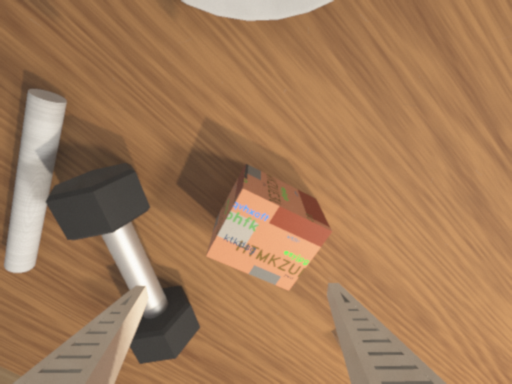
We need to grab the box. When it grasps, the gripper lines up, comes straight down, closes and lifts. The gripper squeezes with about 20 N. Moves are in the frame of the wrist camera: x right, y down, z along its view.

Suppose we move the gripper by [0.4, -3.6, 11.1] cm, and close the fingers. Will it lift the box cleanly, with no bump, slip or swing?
No
